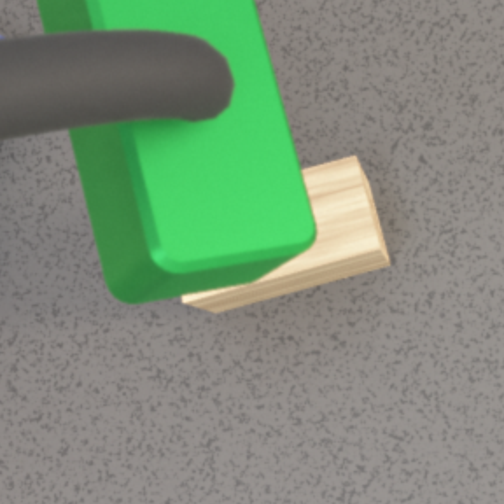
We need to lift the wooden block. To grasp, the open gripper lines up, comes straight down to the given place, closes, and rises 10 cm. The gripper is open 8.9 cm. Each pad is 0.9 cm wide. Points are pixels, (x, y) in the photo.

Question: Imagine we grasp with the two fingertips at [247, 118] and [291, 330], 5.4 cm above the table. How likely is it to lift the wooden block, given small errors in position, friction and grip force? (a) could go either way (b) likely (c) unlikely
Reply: b
